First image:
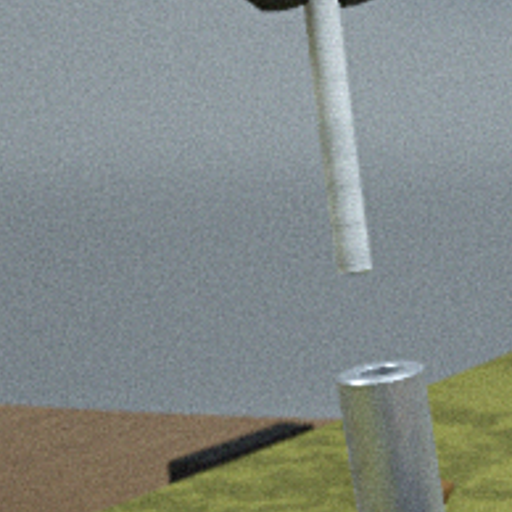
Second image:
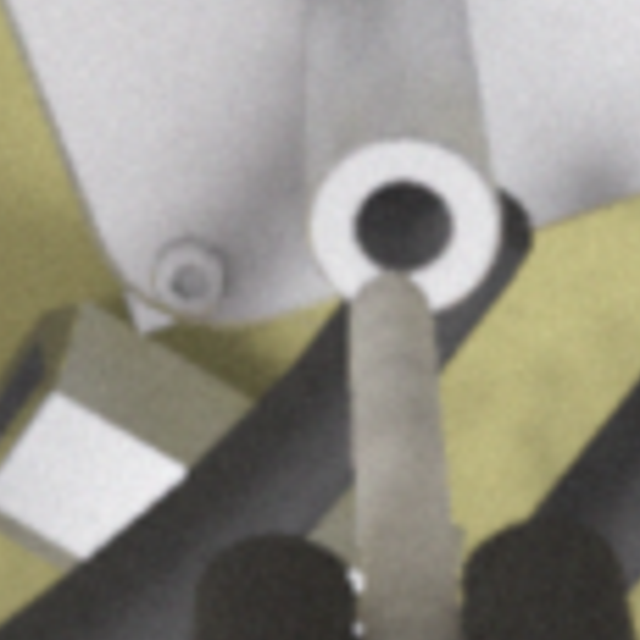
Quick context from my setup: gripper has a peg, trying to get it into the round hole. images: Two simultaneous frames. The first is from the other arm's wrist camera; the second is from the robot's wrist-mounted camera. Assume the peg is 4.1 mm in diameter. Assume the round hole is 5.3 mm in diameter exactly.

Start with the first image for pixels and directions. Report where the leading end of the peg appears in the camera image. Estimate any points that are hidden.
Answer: (354, 272)
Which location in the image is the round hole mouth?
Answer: (379, 370)
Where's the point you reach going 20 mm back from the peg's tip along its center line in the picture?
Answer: (332, 102)
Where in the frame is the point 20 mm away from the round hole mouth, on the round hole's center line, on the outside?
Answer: (355, 203)
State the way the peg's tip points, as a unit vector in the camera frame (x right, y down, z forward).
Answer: [0.12, 0.99, 0.07]
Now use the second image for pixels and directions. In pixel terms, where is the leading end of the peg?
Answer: (390, 308)
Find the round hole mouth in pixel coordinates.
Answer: (403, 227)
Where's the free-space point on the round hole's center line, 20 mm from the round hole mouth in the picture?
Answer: (416, 390)
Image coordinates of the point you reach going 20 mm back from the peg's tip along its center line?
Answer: (402, 497)
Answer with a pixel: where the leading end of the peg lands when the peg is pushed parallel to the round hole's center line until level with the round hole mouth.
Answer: (384, 216)
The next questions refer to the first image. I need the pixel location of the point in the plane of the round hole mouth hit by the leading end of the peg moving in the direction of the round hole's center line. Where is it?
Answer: (369, 371)
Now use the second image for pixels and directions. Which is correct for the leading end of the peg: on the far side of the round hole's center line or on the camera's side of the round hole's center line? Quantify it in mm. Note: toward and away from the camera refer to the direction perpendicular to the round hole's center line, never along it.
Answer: 1 mm to the camera's side
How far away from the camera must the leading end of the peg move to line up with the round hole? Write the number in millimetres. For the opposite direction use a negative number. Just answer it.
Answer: 1
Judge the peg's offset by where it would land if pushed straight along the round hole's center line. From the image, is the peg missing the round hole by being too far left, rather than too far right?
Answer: Yes
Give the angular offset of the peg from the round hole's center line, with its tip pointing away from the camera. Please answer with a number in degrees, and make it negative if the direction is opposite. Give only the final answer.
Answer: 0
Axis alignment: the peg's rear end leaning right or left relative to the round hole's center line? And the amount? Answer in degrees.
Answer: 0°
